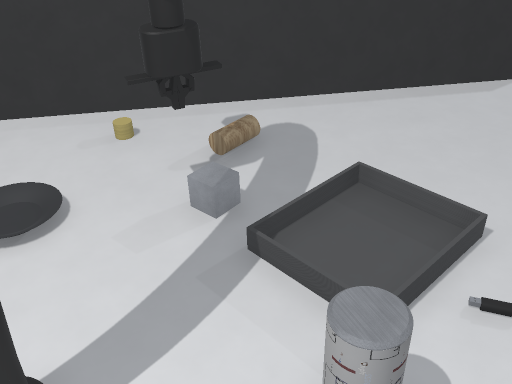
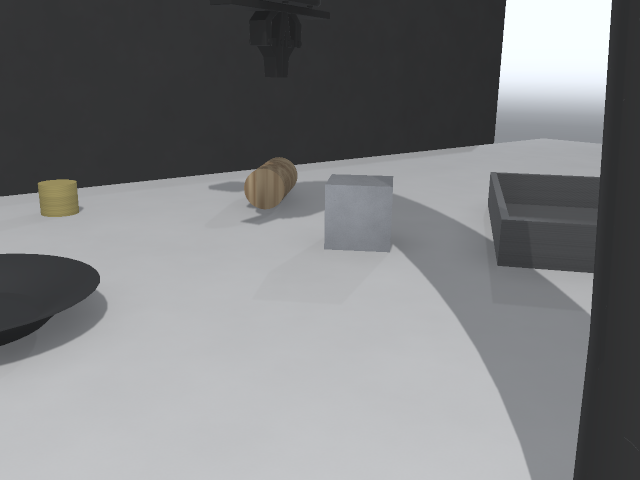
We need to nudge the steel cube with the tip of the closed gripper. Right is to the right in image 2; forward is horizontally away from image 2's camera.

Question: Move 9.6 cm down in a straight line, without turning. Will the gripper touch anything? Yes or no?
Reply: No
